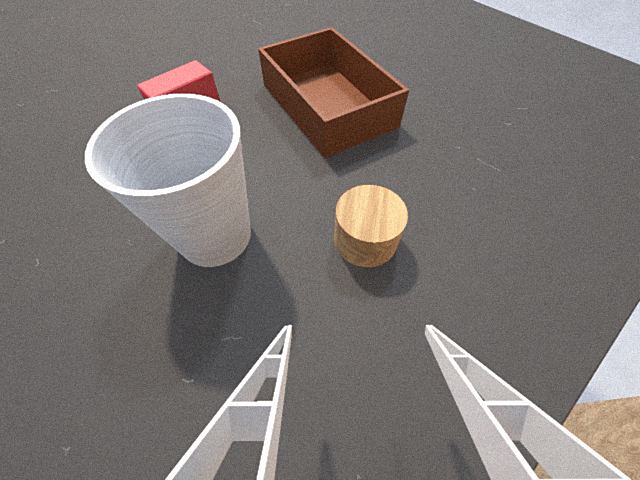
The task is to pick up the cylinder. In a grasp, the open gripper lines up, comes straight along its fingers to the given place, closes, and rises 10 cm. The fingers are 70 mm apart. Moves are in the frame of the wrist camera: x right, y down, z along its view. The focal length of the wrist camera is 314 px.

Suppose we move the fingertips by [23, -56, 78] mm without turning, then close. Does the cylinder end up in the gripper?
Yes.

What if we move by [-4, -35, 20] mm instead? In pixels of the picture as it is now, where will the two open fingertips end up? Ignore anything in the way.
[287, 260] and [407, 259]

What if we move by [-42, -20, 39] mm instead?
[232, 281] and [340, 281]

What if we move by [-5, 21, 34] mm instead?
[288, 347] and [399, 347]
